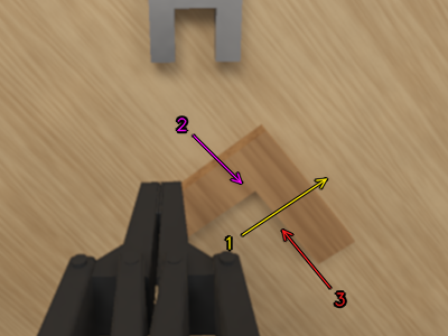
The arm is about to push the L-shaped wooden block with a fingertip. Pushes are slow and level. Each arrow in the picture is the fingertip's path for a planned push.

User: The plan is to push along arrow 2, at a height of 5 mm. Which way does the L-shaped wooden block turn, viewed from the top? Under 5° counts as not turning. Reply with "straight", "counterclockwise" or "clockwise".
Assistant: straight
